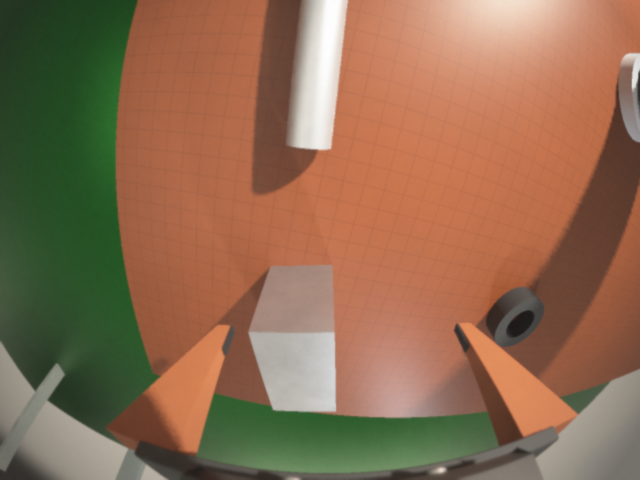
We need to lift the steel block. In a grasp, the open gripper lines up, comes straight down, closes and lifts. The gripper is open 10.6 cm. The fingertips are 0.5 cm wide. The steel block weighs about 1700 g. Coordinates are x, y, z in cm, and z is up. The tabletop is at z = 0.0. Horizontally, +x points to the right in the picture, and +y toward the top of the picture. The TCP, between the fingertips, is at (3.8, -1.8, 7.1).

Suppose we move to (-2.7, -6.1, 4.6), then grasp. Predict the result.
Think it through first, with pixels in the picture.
Open fingertips: (170, 339) and (322, 352)
Their height above the table: 4.6 cm
Way in: a finger hits the steel block at (324, 373).
Answer: A finger hits the steel block on the way in.
